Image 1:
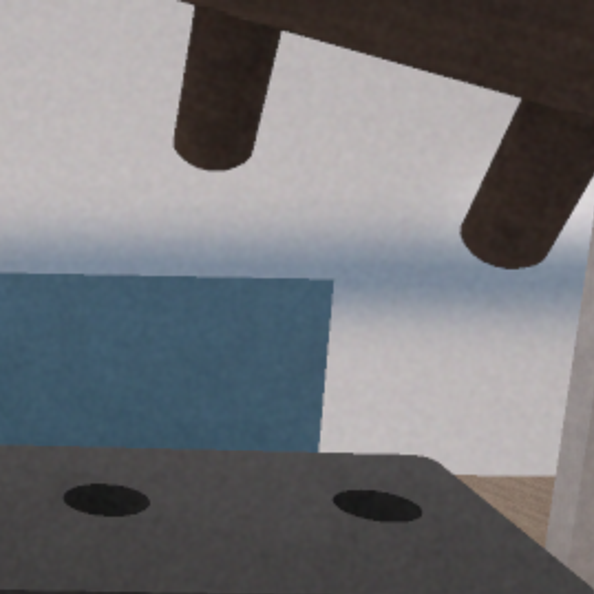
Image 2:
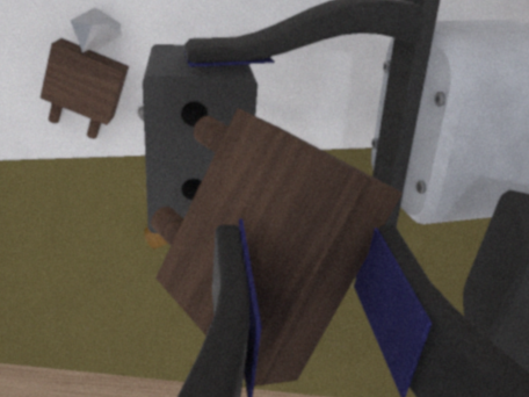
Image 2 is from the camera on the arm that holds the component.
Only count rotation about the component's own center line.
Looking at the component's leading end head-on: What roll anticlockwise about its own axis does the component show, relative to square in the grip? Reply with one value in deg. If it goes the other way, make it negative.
+29

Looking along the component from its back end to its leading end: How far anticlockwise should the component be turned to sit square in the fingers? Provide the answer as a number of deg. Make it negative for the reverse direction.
+29

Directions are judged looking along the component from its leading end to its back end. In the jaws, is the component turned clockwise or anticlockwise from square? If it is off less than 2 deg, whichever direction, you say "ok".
Anticlockwise

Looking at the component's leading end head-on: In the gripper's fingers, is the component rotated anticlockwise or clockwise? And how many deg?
Anticlockwise, 29 deg
